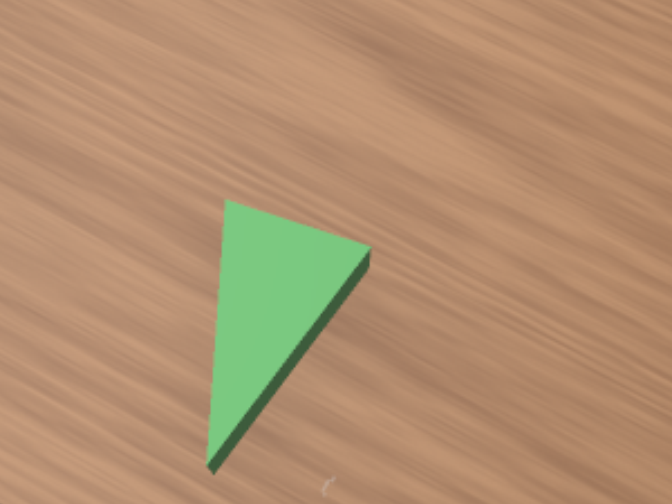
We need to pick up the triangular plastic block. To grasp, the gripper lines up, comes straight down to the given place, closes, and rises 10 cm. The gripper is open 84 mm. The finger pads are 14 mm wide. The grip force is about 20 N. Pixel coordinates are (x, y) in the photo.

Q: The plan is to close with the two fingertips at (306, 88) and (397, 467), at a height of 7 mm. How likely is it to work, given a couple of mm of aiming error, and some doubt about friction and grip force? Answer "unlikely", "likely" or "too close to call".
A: too close to call
